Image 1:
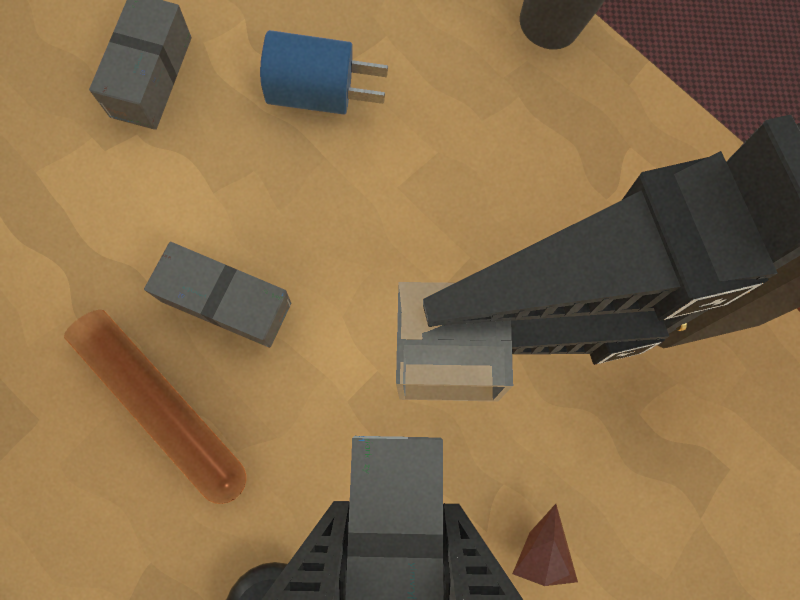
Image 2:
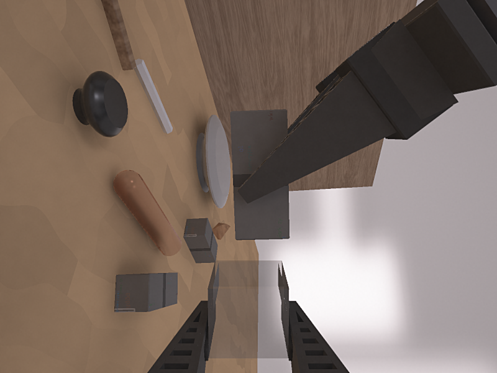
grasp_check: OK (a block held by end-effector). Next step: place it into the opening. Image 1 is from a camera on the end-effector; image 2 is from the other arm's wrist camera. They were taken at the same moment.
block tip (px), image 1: [397, 438]
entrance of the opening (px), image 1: [451, 393]
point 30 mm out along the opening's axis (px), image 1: [451, 519]
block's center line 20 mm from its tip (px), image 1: [395, 527]
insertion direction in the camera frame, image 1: [0.02, -0.95, 0.30]
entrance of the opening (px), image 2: [248, 273]
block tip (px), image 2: [262, 232]
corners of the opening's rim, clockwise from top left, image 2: [218, 261], [278, 261], [284, 286], [212, 286]
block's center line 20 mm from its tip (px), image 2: [260, 183]
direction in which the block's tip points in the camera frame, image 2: [0.03, 0.99, 0.14]
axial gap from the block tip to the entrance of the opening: 11.8 mm
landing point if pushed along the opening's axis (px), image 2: [262, 260]
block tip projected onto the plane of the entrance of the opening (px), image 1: [398, 389]
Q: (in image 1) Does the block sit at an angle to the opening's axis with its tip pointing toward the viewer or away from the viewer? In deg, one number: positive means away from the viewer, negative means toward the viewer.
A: -2
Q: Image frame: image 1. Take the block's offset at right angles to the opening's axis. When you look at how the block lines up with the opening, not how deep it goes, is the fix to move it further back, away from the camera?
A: Yes
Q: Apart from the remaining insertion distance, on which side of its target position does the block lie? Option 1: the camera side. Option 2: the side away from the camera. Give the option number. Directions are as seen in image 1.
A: 1
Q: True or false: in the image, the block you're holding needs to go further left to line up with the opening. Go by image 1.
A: False
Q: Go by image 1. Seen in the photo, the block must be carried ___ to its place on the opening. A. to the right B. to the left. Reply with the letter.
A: A
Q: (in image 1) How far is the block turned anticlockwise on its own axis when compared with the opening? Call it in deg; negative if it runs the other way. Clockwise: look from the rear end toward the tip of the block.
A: -2
